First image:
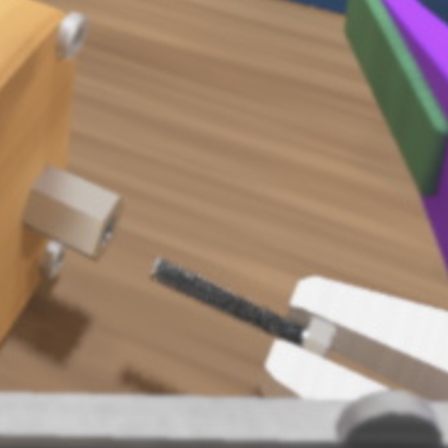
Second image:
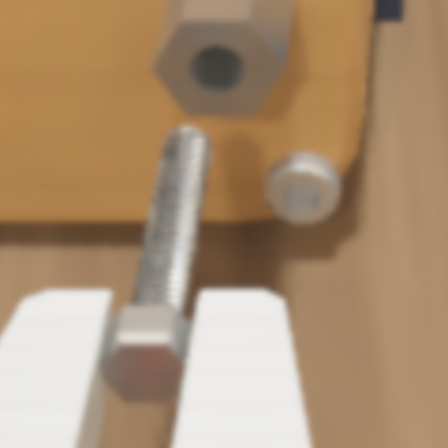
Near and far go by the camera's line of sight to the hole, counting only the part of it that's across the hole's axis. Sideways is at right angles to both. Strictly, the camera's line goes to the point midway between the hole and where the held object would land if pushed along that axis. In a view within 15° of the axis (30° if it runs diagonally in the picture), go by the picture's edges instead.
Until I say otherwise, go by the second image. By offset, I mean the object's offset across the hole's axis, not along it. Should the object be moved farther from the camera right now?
No
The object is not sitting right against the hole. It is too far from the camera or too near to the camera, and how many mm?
Too far from the camera, by 2 mm.
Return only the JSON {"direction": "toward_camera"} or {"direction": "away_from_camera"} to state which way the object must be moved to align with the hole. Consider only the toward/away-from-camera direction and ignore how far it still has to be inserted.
{"direction": "toward_camera"}
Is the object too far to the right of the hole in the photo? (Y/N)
N
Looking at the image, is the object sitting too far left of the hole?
Yes
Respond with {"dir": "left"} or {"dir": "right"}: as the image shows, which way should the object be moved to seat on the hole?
{"dir": "right"}
